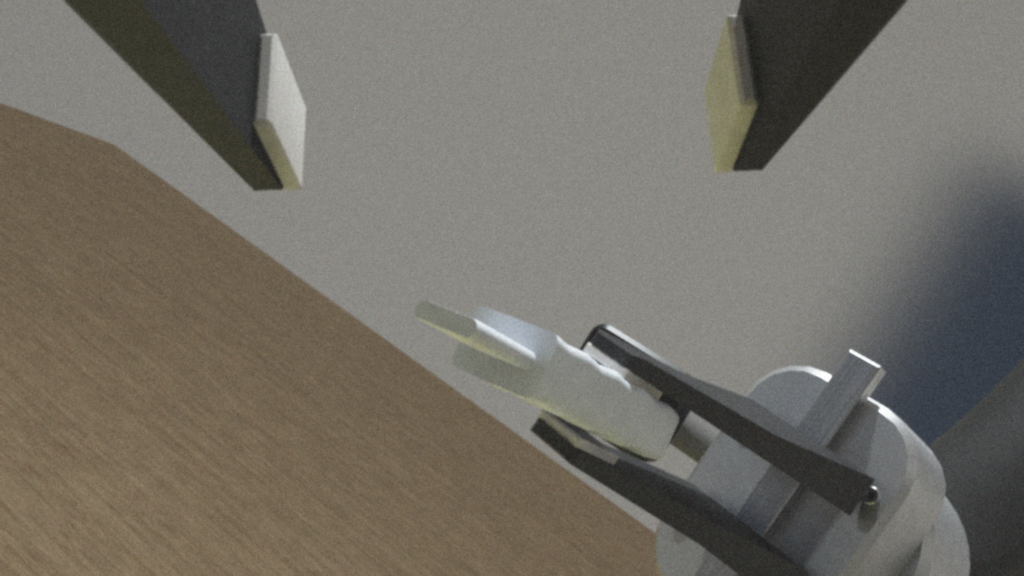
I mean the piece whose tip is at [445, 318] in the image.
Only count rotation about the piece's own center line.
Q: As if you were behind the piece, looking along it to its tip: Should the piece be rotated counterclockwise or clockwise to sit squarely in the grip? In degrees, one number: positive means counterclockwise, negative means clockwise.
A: 12
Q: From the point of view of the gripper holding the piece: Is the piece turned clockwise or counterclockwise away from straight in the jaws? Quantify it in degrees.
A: clockwise, 12 degrees
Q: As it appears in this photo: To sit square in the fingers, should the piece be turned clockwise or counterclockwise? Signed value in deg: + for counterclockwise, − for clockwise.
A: -12
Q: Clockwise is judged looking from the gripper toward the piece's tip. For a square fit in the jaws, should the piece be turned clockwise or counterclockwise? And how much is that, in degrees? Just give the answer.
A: counterclockwise, 12 degrees
